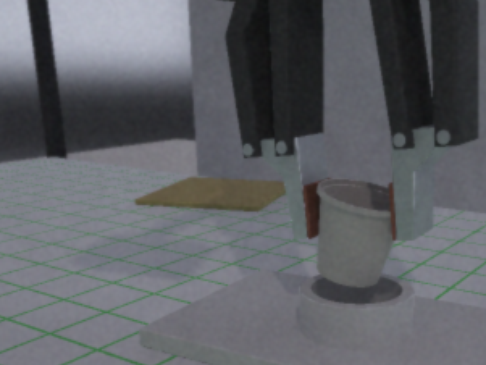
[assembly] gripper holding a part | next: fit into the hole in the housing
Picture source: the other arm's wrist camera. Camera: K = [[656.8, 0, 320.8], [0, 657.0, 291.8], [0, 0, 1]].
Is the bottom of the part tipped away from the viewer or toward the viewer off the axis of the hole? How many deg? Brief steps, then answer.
If it were straight, the part would be seen about 72° from end-on
It's seen about 67° from end-on
Its back end leans 72 - 67 = 5° toward the viewer, so its bottom points away from the viewer
=> 5° away
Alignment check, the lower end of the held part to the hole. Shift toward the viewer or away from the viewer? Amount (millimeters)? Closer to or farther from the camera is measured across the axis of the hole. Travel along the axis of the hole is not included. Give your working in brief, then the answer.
Bottom at (347, 272), hole at (356, 287)
Gap along the axis ≈ 5.4 mm
Pushed straight in, it lands at (347, 285)
Its miss has a component of 1.8 px away from the viewer
Scale that way ≈ 0.84 px/mm
Offset = 1.8 / 0.84 = 2.1 mm
=> 2.1 mm toward
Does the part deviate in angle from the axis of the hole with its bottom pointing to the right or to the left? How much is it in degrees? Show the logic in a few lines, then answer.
Bottom at (347, 272)
30 mm back along its center line: (364, 200)
If it were straight, that would be at (349, 196)
The difference has a component of 14.9 px to the right
At about 2.68 px/mm, that's 14.9 / 2.68 = 5.6 mm
Its back end leans asin(5.6 / 30) = 11° that way, so its bottom points to the left
=> 11° left
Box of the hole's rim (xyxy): [311, 273, 402, 304]
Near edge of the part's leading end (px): (346, 285)
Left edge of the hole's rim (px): (311, 286)
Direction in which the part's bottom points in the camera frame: [-0.19, 0.89, 0.42]
